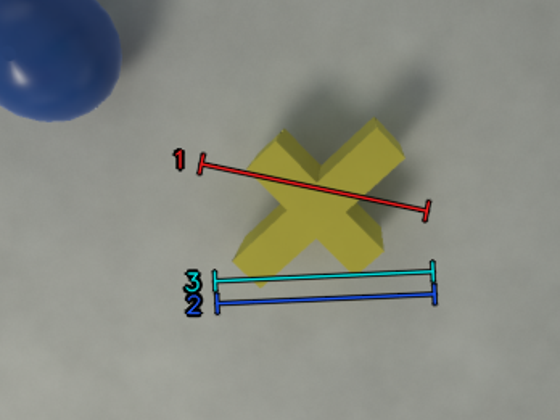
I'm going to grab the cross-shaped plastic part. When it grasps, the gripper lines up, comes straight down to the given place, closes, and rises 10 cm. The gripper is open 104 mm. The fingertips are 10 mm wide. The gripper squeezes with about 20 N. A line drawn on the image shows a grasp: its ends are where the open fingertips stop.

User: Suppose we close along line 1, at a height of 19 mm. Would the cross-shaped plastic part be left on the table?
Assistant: No
